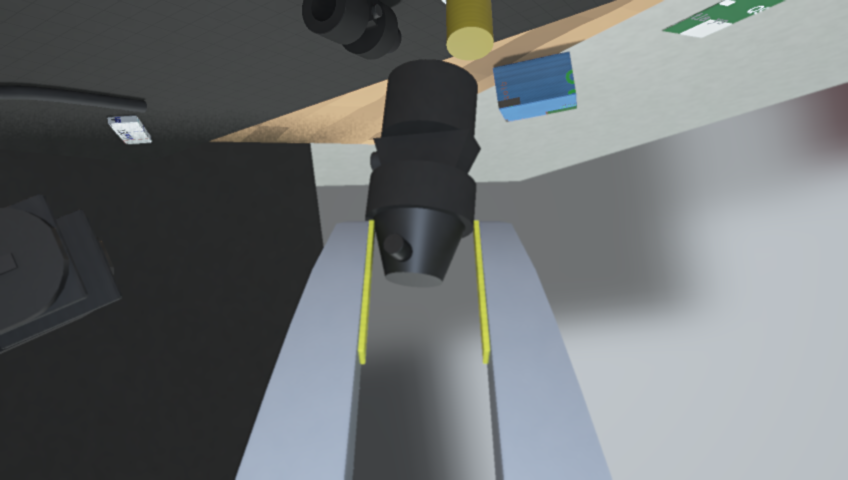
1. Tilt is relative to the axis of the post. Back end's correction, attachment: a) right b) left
a
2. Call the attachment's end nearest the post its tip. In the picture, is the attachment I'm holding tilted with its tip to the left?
No
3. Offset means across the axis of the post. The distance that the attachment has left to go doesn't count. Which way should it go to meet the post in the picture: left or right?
Right
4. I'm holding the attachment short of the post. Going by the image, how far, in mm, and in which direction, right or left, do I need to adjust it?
9.7 mm, right
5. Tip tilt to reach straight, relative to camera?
8° away from the camera.
